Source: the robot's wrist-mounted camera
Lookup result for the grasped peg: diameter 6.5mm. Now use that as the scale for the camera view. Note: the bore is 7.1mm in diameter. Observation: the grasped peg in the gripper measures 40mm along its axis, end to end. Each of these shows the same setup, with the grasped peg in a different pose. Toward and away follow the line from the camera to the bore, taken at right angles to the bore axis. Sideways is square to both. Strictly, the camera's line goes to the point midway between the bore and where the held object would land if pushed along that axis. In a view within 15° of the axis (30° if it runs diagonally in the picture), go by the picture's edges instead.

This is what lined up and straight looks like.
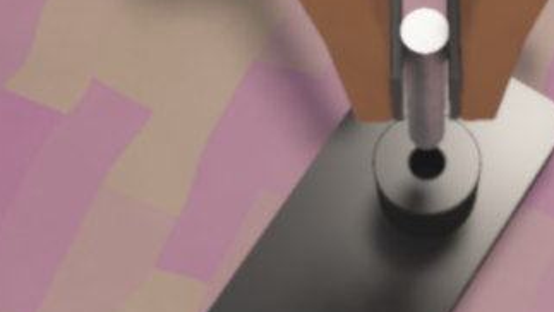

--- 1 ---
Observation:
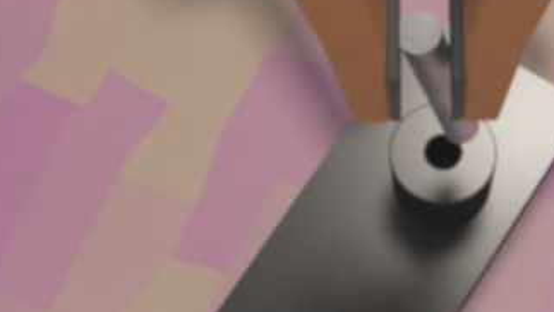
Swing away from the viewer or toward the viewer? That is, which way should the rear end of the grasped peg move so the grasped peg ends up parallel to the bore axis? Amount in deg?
Away, 2.0 degrees
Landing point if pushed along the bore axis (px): (458, 159)

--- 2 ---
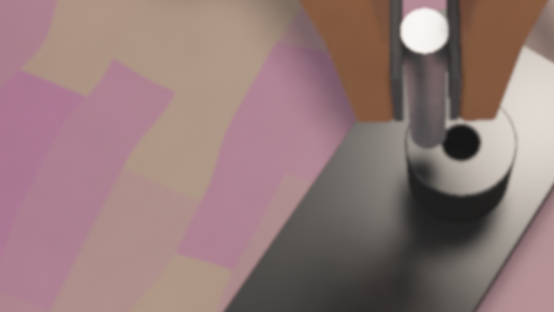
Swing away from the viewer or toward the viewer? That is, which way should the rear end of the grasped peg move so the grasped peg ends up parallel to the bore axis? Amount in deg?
0.0 degrees
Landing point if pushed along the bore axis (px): (428, 150)

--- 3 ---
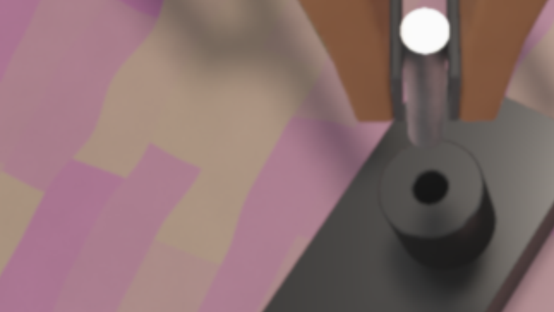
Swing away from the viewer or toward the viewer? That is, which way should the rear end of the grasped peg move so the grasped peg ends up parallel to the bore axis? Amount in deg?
Away, 10.2 degrees
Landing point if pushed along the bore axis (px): (446, 177)

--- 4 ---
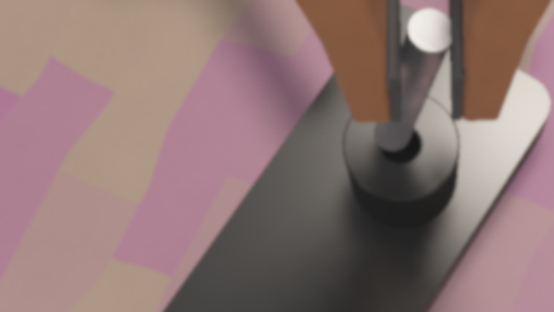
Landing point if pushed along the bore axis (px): (392, 139)

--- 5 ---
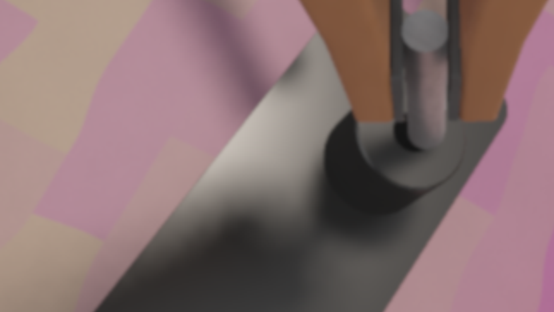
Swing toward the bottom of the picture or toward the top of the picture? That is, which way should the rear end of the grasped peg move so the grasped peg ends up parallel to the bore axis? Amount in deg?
Down, 0.2 degrees
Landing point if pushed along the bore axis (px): (423, 134)

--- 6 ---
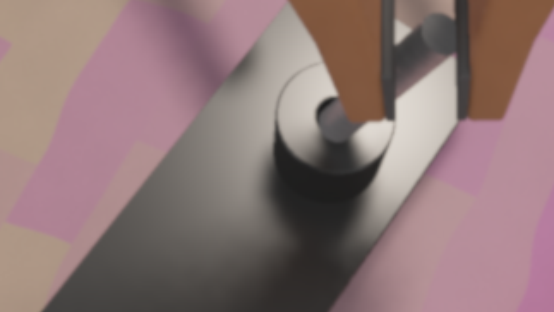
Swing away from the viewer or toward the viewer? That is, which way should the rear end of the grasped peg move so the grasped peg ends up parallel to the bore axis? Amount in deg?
Toward, 3.3 degrees
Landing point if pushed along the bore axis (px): (335, 128)

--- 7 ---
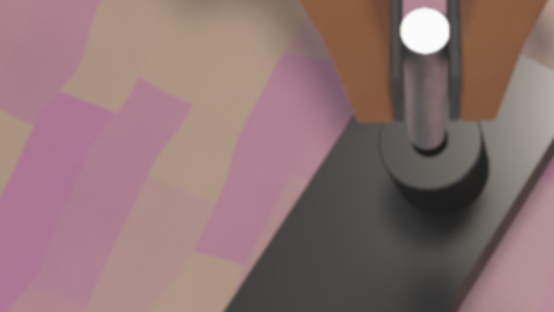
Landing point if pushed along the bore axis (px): (442, 170)
